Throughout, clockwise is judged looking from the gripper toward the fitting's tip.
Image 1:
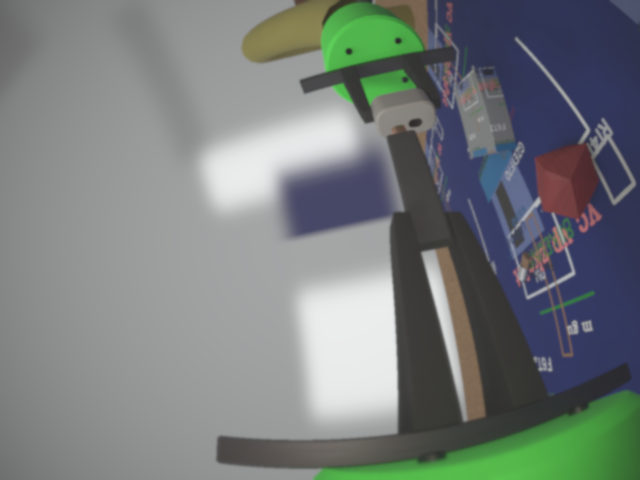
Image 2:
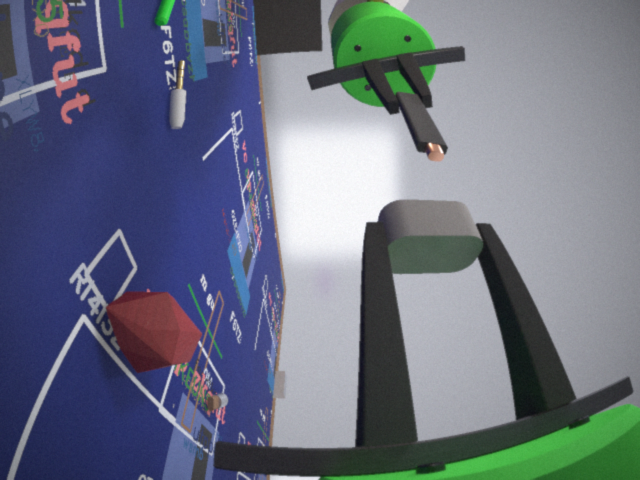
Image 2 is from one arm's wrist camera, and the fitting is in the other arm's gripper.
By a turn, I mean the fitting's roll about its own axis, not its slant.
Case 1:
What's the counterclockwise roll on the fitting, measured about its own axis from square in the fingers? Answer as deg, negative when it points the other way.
19
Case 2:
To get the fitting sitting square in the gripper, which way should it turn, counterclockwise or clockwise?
clockwise
